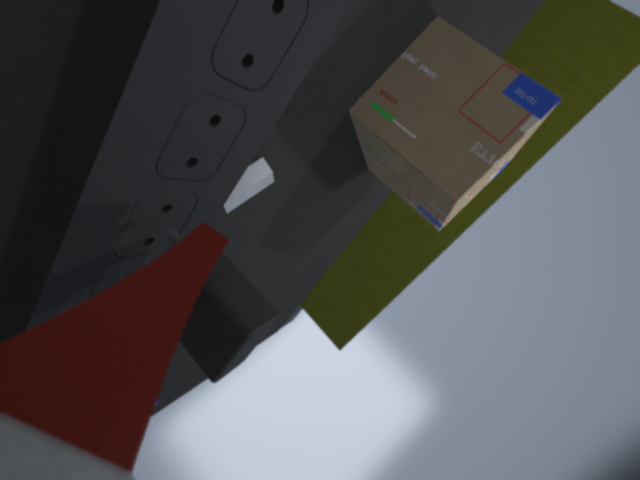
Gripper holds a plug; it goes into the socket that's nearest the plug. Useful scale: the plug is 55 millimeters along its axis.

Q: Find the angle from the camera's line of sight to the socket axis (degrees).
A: 56

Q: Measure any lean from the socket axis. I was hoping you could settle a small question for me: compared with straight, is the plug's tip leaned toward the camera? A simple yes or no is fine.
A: Yes

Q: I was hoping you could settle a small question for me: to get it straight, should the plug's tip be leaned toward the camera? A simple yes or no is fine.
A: No

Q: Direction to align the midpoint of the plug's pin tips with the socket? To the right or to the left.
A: Right

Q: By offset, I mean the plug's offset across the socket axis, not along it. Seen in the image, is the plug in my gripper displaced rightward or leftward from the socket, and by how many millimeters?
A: Leftward, 4.5 mm

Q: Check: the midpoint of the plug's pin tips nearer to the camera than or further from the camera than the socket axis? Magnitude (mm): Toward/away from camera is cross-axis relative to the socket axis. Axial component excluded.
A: 2.1 mm further

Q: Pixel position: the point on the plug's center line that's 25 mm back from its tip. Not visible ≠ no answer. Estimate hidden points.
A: (198, 292)

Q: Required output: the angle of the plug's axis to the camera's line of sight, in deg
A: 61

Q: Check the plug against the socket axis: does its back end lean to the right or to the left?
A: Right

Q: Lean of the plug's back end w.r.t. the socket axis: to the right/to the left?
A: Right

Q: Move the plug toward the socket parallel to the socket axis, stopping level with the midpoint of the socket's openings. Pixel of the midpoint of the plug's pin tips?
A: (149, 233)

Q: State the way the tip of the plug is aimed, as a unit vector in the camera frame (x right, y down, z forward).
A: [-0.69, -0.68, 0.23]

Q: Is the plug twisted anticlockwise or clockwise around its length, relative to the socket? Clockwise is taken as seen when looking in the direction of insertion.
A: Anticlockwise

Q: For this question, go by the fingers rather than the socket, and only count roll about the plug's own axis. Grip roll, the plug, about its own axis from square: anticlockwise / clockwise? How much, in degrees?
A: 12° anticlockwise

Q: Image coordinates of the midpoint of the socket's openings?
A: (157, 225)

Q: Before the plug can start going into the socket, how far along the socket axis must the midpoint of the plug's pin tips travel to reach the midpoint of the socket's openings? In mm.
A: 9.6 mm

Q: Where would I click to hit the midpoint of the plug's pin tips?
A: (161, 249)

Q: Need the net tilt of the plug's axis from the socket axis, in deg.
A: 3
